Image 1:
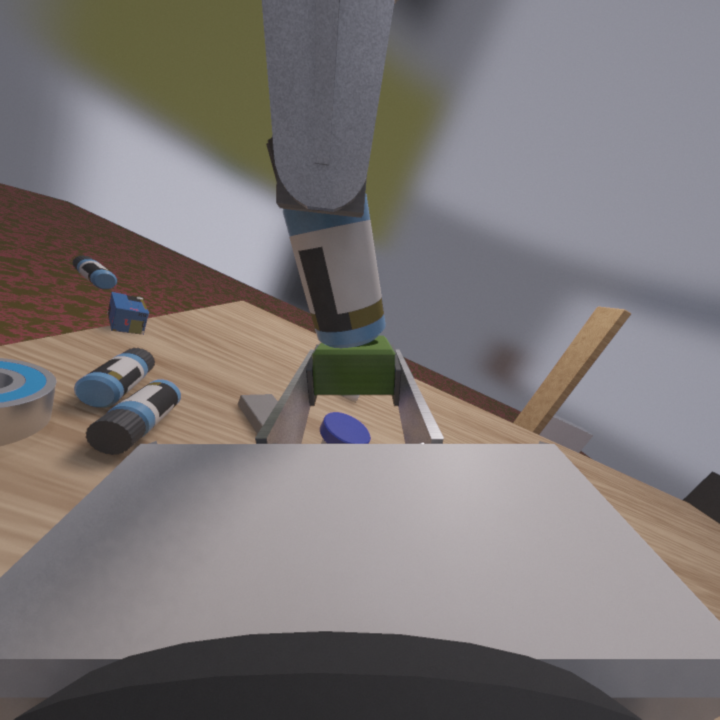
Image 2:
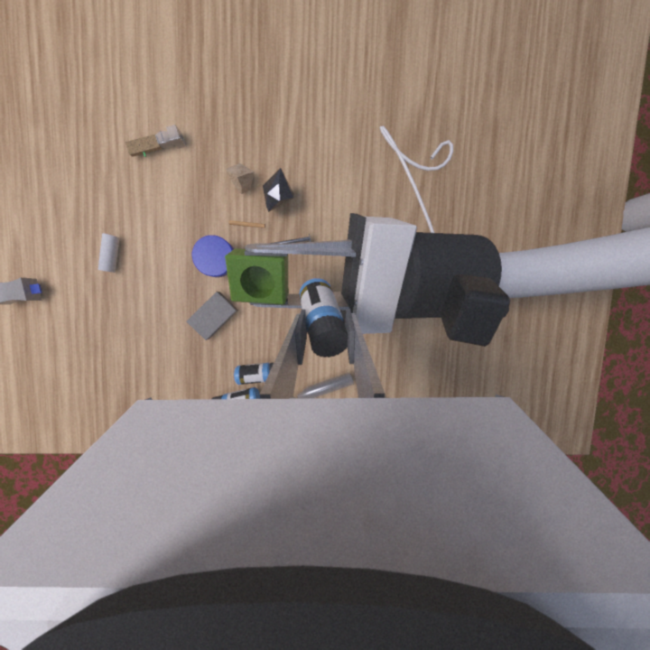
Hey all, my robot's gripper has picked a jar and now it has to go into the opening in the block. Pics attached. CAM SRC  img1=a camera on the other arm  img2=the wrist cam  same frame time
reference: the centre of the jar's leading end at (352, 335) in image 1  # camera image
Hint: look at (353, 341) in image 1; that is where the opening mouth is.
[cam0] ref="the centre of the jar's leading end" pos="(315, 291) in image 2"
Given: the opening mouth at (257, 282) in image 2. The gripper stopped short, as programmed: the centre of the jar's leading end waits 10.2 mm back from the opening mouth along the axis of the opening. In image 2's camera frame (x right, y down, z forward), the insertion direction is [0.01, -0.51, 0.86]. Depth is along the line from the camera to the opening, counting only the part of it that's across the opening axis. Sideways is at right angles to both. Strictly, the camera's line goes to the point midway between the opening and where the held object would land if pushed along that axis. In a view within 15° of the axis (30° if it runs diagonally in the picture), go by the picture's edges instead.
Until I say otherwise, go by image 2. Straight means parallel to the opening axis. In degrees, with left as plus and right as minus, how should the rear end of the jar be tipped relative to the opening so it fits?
+15°
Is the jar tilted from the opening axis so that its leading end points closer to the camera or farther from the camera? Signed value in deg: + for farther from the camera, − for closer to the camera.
-5
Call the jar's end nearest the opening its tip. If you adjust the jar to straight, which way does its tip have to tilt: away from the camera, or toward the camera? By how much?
Away from the camera, 5 degrees
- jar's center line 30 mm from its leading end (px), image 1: (332, 239)
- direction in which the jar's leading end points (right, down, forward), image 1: [0.18, 0.88, 0.45]
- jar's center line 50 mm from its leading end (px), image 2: (329, 340)
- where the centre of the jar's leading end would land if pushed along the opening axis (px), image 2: (315, 285)
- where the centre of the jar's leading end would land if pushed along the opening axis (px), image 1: (352, 364)
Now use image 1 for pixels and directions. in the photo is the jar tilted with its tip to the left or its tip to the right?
right
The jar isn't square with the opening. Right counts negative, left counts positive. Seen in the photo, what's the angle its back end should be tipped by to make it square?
-11°
